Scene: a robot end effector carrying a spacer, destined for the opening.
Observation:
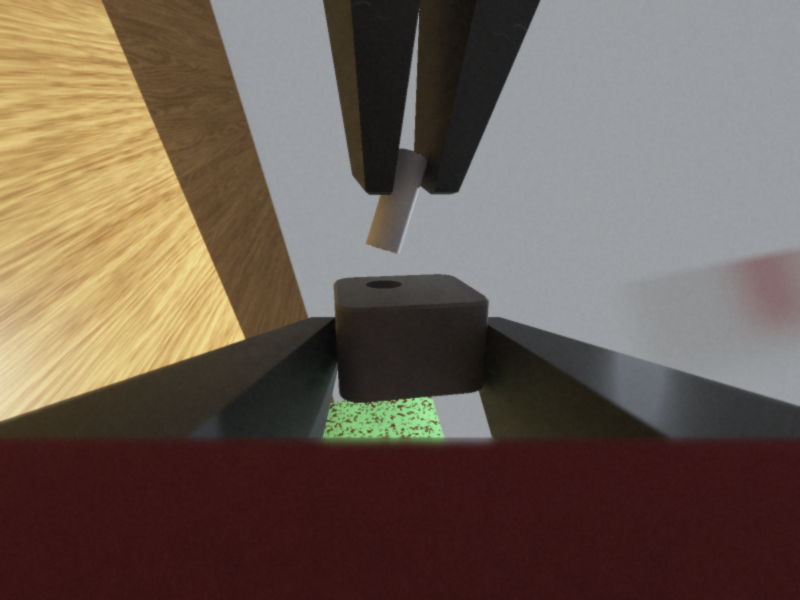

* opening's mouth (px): [383, 284]
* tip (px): [382, 249]
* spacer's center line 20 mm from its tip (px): [405, 173]
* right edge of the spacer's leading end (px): [398, 254]
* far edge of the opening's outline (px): [383, 280]
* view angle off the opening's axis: 77°
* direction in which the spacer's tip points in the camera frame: [-0.30, 0.95, 0.09]
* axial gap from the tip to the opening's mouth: 9.8 mm
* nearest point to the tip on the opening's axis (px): [383, 248]
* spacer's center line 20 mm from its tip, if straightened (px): [381, 167]
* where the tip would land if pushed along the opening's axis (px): [382, 285]
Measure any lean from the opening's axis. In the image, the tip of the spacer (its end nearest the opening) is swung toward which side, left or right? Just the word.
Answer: left
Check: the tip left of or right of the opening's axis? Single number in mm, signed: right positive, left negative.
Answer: -0.3
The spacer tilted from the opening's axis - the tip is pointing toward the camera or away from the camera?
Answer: toward
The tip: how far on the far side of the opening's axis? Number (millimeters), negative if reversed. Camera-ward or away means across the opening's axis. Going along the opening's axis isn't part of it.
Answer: -1.5
